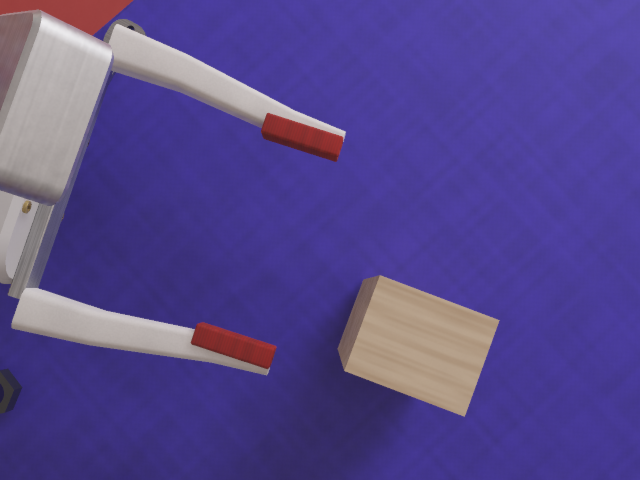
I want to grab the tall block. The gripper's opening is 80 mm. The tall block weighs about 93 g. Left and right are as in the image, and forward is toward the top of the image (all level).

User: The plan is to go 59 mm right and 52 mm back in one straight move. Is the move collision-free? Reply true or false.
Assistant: true
